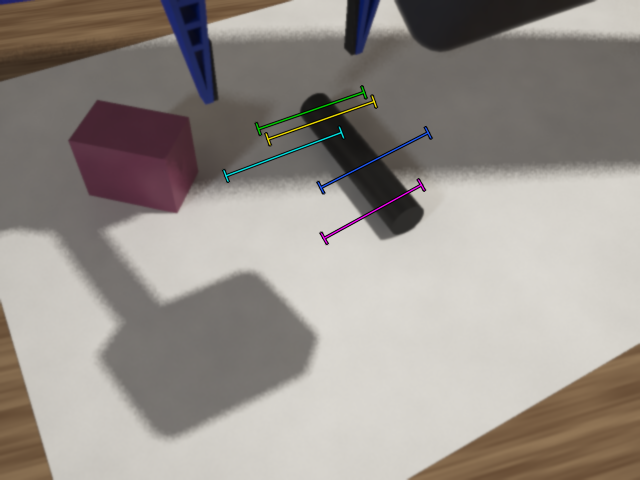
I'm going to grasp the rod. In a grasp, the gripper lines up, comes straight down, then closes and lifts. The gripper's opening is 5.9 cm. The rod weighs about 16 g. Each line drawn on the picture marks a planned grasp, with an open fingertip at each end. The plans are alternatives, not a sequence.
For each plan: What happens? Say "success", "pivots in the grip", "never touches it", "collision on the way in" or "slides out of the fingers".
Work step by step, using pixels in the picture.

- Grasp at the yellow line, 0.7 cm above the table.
Open fingertips: (268, 139) and (374, 101)
Way in: clear.
The fingers overlap it by 1.0 cm from their tips.
Width at the pads: 1.5 cm
Once gripped, the pads press on it head-on.
Weight: about 16 g
Center of mass: (357, 159), 3.2 cm horizontally from the middle of where it's gripped
The pads can hold that.
Answer: success

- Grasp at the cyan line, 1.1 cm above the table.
Open fingertips: (225, 175) and (341, 132)
Way in: a finger hits the rod at (340, 120).
Answer: collision on the way in

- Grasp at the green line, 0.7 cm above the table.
Open fingertips: (258, 128) and (363, 92)
Way in: clear.
The fingers overlap it by 0.9 cm from their tips.
Width at the pads: 1.5 cm
Once gripped, the pads press on it head-on.
Weight: about 16 g
Center of mass: (357, 159), 4.0 cm horizontally from the middle of where it's gripped
The pads can hold that.
Answer: success
